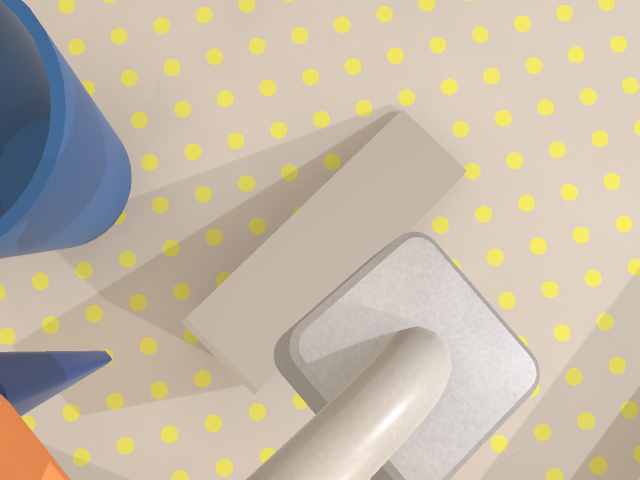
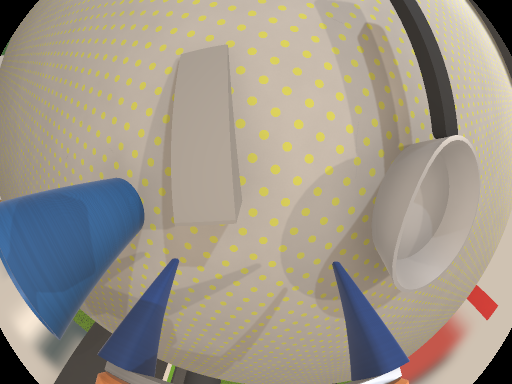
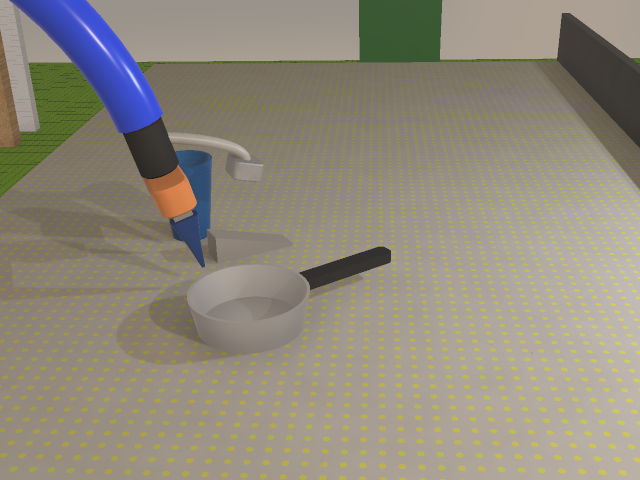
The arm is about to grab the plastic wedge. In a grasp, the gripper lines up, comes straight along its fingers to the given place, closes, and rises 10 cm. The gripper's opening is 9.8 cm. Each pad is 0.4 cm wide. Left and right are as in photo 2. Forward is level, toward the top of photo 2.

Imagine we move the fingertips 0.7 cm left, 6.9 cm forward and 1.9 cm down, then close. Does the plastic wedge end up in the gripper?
Yes.

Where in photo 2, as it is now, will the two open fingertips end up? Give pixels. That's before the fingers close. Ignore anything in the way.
(168, 148) and (325, 149)

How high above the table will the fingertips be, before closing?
1.1 cm
